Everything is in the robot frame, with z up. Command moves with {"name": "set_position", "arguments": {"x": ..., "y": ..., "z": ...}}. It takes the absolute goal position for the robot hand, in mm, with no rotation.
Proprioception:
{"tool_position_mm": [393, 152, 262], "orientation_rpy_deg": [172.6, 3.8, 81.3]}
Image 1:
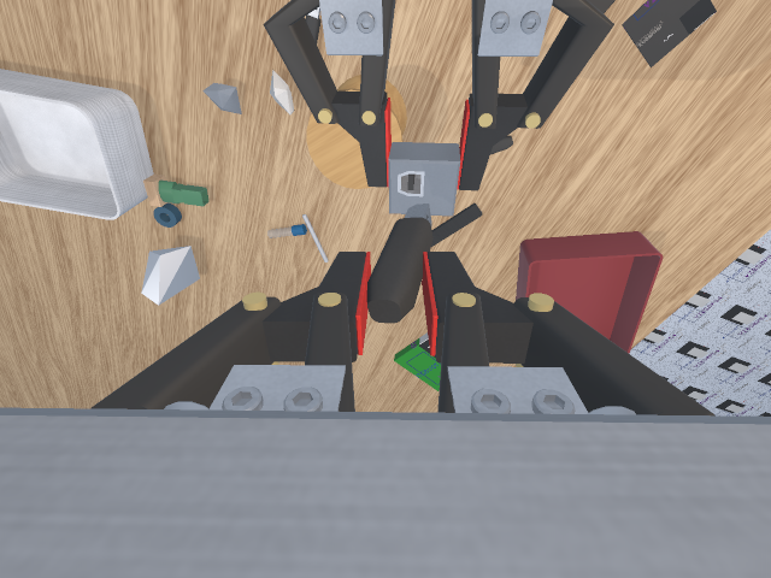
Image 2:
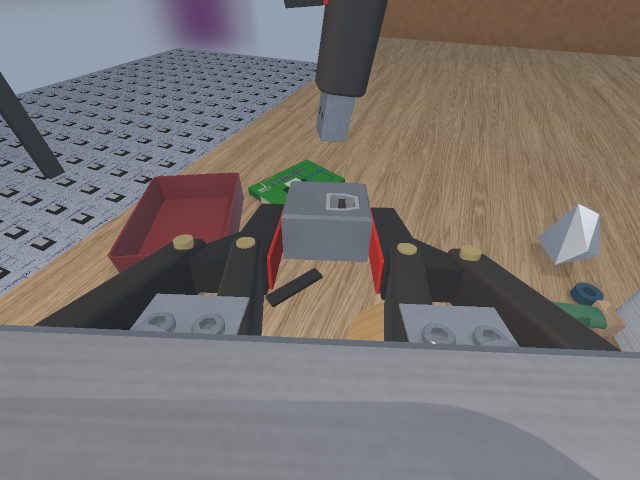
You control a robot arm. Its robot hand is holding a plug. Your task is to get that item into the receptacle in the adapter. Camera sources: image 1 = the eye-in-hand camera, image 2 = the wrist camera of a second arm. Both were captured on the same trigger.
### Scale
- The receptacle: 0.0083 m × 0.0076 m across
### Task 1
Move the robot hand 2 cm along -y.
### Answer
{"name": "set_position", "arguments": {"x": 393, "y": 132, "z": 262}}
